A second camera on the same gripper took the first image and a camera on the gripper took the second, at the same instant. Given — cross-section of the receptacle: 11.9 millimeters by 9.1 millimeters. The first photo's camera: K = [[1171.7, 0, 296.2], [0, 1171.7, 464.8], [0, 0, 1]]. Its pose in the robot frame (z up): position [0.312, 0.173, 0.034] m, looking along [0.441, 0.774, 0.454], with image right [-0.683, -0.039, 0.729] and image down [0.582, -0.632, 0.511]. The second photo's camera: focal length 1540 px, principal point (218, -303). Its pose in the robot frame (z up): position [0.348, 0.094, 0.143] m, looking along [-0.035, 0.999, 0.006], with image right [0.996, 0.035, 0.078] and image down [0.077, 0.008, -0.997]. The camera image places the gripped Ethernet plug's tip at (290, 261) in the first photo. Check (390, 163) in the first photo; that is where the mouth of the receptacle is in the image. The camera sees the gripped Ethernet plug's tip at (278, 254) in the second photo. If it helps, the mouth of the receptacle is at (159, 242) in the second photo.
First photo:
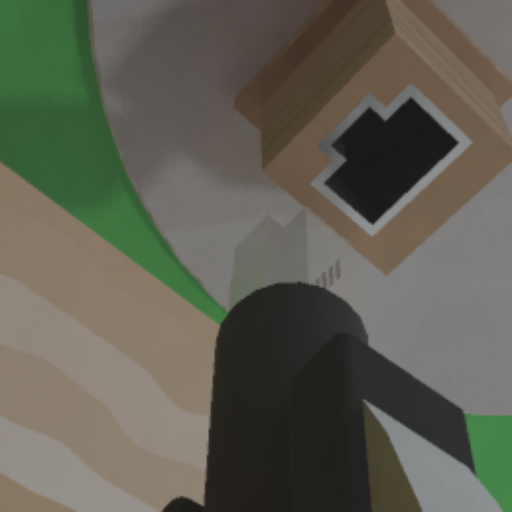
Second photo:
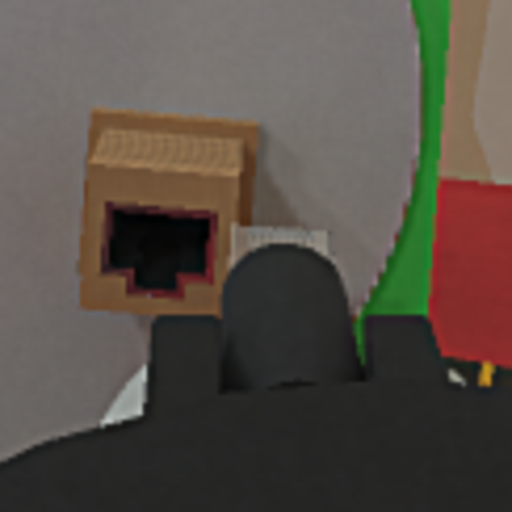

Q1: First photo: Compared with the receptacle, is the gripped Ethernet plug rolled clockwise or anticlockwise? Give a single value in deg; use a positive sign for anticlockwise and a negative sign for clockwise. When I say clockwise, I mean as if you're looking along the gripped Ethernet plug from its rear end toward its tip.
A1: 1
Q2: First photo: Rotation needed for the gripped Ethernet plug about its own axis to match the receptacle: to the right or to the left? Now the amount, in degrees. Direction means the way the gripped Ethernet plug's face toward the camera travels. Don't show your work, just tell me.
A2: right, 1 degree
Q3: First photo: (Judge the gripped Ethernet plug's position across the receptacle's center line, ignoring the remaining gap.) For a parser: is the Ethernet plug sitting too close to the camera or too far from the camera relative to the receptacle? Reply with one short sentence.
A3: It is too far from the camera.
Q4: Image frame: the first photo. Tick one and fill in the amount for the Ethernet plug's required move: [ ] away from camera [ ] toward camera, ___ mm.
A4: Toward camera, 9 mm
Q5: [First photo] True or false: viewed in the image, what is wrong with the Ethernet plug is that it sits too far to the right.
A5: False
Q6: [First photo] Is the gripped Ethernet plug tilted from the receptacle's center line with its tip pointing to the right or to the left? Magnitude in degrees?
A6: right, 2 degrees
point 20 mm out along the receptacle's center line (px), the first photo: (414, 264)
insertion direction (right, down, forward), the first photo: [-0.04, -0.63, 0.77]
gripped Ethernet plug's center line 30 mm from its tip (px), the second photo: (289, 362)
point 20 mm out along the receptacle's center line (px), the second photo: (145, 306)
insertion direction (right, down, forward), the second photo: [0.03, 0.01, 1.00]
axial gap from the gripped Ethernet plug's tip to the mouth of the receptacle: 0 mm
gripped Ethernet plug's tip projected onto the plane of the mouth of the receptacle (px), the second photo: (278, 253)
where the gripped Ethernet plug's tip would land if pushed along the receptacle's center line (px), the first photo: (290, 259)
